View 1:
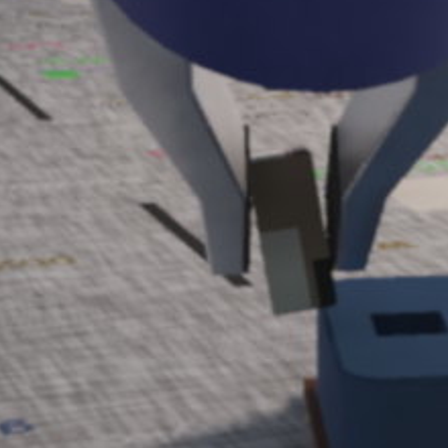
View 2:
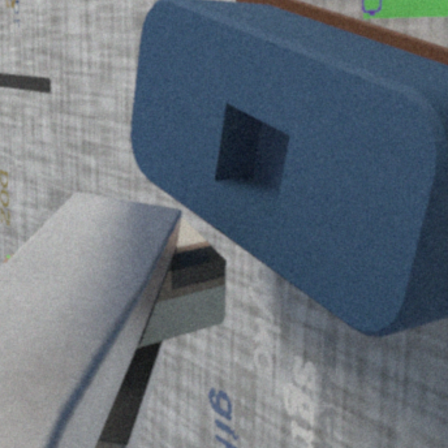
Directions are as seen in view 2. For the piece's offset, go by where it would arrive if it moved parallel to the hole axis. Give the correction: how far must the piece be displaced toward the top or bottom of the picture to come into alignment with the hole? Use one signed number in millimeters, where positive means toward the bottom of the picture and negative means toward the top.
-15.5 mm
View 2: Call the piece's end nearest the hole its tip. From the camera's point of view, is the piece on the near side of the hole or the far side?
The far side.
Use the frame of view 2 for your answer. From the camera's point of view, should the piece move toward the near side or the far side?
Toward the near side.
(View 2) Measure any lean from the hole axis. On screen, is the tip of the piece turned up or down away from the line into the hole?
up
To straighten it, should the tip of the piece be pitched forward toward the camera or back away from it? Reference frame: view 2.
The tip should be pitched back away from the camera.
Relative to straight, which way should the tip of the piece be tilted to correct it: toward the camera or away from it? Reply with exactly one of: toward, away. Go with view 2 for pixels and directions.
away
